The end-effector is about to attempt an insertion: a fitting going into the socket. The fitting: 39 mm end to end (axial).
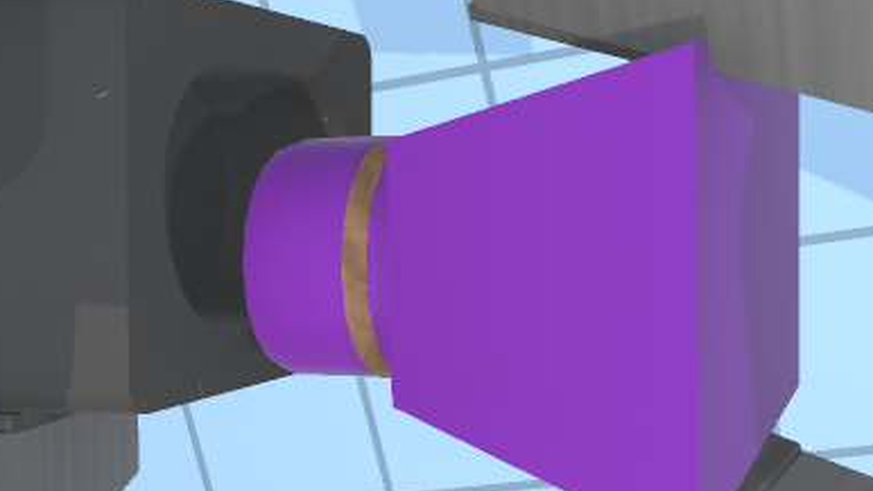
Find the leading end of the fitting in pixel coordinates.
(326, 249)

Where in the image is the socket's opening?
(271, 195)

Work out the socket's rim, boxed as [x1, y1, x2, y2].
[164, 58, 352, 331]

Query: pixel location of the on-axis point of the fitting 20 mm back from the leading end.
(545, 252)

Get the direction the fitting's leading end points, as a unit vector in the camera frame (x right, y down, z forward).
[-0.99, -0.01, 0.15]

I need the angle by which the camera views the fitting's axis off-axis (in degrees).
65.0°

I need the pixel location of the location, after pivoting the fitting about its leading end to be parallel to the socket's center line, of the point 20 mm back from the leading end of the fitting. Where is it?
(545, 249)

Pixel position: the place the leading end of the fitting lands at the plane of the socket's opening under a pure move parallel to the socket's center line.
(291, 249)

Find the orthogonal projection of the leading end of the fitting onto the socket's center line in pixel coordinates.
(306, 195)

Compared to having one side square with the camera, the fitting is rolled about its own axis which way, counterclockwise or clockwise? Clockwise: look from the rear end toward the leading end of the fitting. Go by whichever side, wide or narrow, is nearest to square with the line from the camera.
counterclockwise

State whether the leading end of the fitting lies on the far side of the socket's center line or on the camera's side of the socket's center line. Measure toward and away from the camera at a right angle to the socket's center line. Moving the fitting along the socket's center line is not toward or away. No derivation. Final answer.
far side

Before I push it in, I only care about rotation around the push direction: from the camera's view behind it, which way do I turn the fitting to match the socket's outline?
Clockwise

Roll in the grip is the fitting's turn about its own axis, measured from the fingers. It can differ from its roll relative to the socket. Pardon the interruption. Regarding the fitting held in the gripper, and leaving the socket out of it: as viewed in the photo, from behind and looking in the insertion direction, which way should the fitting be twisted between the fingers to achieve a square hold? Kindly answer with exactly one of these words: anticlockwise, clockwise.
anticlockwise
